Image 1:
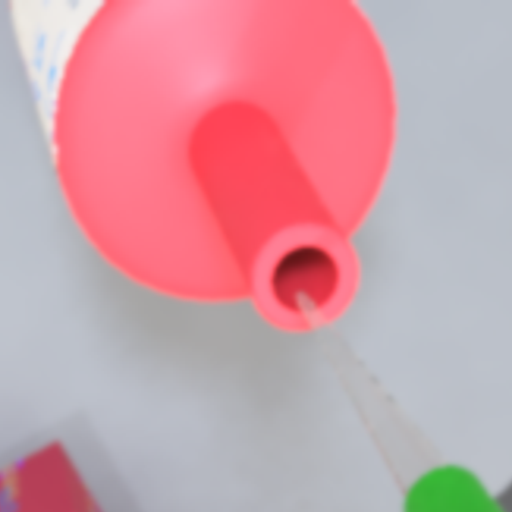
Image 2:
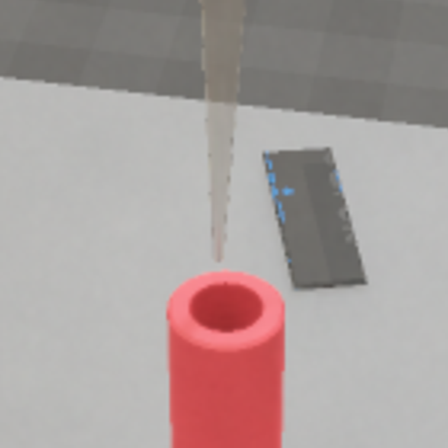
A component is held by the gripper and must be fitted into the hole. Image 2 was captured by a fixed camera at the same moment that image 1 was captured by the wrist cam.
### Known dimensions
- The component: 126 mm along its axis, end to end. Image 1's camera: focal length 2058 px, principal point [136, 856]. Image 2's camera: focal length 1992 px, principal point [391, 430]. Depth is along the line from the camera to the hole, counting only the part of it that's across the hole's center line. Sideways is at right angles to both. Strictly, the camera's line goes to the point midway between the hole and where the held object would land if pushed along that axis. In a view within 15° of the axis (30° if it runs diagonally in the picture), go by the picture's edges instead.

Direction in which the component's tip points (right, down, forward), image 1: [-0.20, -0.59, 0.78]
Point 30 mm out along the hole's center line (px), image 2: [225, 57]
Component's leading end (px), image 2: [218, 258]
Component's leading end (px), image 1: [300, 296]
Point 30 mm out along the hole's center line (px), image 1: [363, 386]
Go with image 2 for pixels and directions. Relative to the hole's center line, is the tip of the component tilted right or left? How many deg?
Left, 1 degree
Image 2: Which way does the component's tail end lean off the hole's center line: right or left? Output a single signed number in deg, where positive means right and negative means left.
1
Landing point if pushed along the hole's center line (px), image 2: [218, 298]
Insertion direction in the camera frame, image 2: [-0.06, 0.70, 0.71]
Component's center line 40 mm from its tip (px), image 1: [415, 463]
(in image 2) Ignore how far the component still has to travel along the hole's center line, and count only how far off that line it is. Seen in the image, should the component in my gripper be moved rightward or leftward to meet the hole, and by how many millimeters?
Rightward, 0.8 mm
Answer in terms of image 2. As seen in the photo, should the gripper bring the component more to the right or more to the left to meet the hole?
It should bring it more to the right.
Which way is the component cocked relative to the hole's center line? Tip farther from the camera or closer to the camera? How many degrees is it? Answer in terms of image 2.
Farther, 5 degrees
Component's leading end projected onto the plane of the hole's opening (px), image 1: [291, 278]
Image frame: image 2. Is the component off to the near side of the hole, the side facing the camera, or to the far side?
far
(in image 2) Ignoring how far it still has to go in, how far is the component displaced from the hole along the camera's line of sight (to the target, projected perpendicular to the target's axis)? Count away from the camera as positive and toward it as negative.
+1.3 mm
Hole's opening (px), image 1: [305, 279]
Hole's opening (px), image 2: [226, 307]
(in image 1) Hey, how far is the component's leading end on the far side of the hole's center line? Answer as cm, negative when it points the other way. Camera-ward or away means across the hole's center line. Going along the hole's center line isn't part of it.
-0.08
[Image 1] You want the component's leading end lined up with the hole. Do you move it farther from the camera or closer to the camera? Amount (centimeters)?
Farther, 0.08 cm
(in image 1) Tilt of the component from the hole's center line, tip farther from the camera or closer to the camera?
Closer
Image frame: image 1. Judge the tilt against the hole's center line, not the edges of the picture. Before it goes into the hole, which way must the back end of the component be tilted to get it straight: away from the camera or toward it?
The back end must be tilted 4° toward the camera.
